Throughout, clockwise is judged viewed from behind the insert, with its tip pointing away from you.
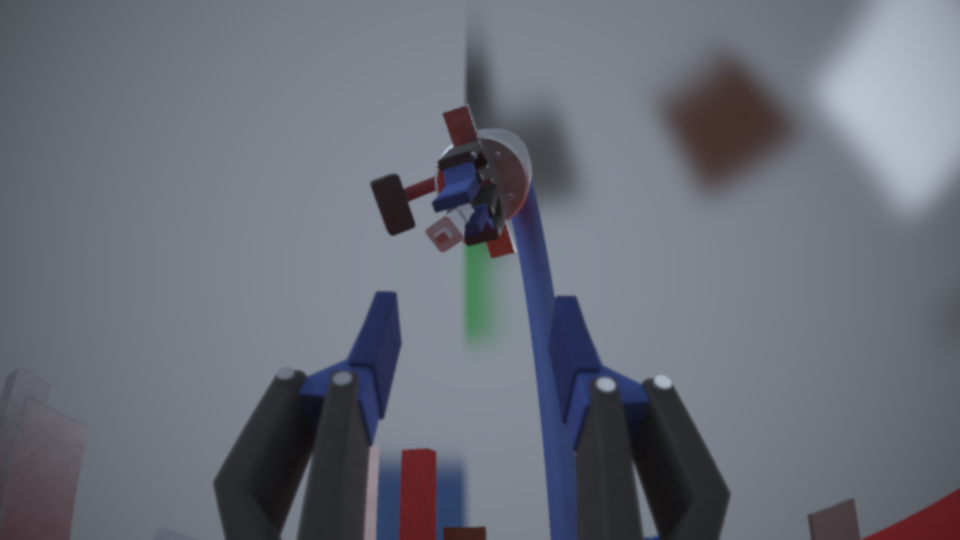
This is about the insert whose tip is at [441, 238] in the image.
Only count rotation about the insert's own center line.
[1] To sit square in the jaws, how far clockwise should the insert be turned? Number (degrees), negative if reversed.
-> -18.5
